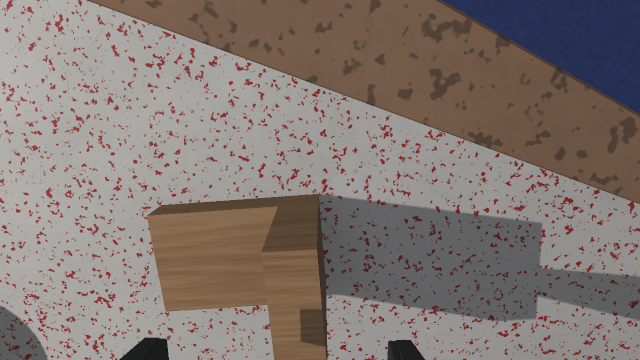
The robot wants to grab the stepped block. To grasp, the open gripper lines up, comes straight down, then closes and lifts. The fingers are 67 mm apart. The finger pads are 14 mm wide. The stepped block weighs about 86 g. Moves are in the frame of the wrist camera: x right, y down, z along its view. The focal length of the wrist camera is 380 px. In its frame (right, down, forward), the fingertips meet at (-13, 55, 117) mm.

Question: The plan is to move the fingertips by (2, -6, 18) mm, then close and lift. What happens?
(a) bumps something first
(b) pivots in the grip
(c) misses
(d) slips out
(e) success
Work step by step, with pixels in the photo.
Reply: Open fingertips: (194, 317) and (383, 319)
Their height above the table: 80 mm
Way in: clear.
Between the pads: nothing. They close 8 mm short of it.
Answer: c

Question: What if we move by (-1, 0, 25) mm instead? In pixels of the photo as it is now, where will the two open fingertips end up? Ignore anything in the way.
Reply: (192, 325) and (371, 326)

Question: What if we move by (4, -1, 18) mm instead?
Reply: (200, 331) and (389, 333)

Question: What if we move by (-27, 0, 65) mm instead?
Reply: (166, 294) and (306, 295)

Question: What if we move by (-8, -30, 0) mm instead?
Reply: (144, 258) and (361, 260)

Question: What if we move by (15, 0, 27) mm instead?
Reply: (235, 324) and (413, 325)
